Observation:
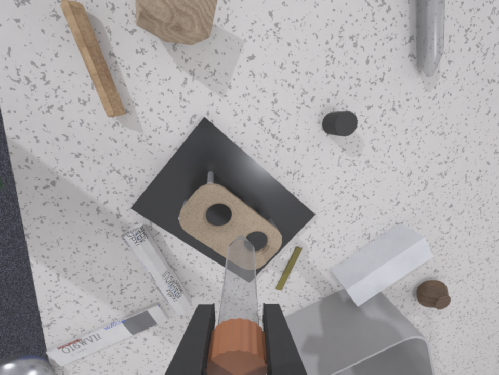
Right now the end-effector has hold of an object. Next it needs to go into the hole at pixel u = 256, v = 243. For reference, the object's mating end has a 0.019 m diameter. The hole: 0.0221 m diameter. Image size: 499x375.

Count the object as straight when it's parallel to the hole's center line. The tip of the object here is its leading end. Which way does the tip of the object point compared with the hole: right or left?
Right
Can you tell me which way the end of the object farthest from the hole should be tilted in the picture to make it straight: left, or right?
Right
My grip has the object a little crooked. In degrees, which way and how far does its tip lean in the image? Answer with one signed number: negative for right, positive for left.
-8°
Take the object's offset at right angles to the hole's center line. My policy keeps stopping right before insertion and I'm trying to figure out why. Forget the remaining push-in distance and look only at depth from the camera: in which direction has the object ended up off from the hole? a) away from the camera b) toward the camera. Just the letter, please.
b
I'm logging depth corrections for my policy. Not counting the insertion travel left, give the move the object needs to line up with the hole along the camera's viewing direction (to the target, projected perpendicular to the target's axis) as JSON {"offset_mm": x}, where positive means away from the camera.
{"offset_mm": 22}
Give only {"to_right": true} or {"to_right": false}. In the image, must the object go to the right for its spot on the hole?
{"to_right": true}
